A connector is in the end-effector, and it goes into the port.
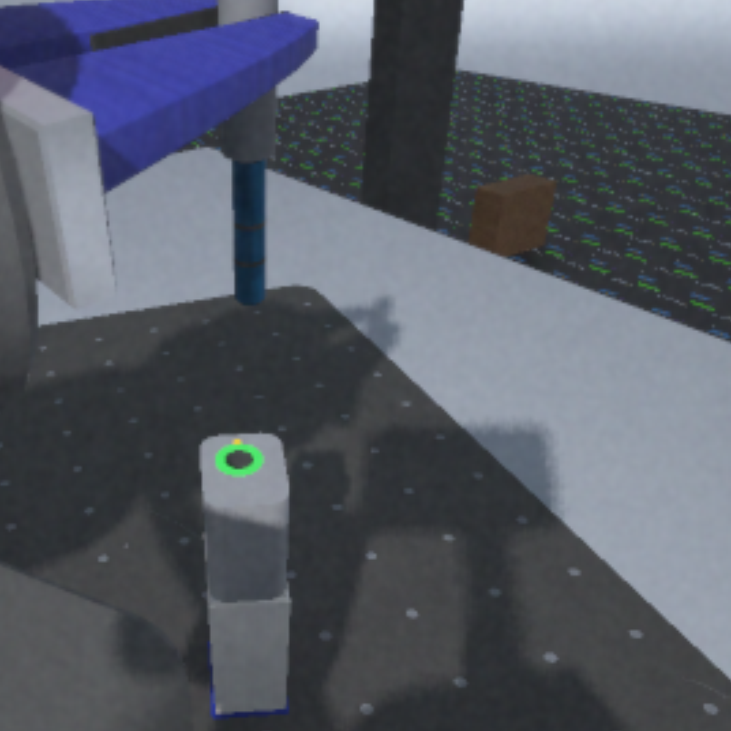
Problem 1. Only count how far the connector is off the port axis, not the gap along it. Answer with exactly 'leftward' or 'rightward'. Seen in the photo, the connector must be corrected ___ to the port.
leftward
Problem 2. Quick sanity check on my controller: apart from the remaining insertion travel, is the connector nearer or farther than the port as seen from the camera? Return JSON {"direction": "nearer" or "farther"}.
{"direction": "farther"}
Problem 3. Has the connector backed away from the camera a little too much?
Yes
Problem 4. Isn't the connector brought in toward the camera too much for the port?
No
